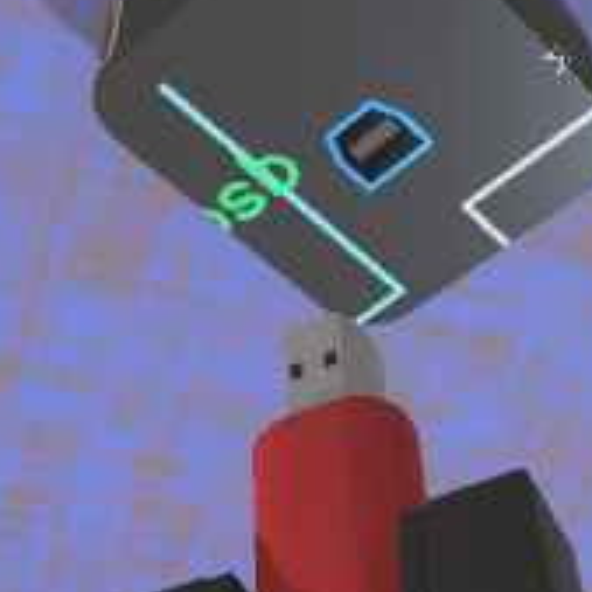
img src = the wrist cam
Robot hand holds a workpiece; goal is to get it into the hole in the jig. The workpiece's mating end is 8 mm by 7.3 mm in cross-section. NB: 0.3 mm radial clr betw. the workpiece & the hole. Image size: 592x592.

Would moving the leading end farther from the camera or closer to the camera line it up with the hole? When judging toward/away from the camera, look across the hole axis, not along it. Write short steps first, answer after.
Leading end at (327,342), hole at (374,143)
Gap along the axis ≈ 35.8 mm
Pushed straight in, it lands at (320,136)
Its miss has a component of 9.7 px closer to the camera
Scale that way ≈ 7.29 px/mm
Offset = 9.7 / 7.29 = 1.3 mm
Answer: Farther
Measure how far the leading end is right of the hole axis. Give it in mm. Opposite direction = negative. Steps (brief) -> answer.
Leading end at (327,342), hole at (374,143)
Gap along the axis ≈ 35.8 mm
Pushed straight in, it lands at (320,136)
Its miss has a component of 53.5 px left
Scale that way ≈ 8.72 px/mm
Offset = 53.5 / 8.72 = 6.1 mm
Answer: -6.1
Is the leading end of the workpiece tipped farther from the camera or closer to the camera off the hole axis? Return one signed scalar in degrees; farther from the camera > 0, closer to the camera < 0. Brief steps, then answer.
Leading end at (327,342)
20 mm back along its center line: (340,514)
If it were straight, that would be at (332,497)
The difference has a component of 17.7 px farther from the camera
At about 8.02 px/mm, that's 17.7 / 8.02 = 2.2 mm
Its back end leans asin(2.2 / 20) = 6° that way, so its leading end points closer to the camera
Answer: -6
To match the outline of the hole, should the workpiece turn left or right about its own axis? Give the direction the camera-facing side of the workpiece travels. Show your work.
Across its leading end, its midline runs from (290,356) to (365,328)
Matched to the hole, that would run from (297,362) to (358,321)
So it's rolled about 16° right
Answer: Left
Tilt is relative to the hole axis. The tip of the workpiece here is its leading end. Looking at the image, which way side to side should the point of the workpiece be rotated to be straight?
Right
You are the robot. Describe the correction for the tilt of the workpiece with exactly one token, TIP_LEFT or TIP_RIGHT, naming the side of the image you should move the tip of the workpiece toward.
TIP_RIGHT
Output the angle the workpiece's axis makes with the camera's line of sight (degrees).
48°
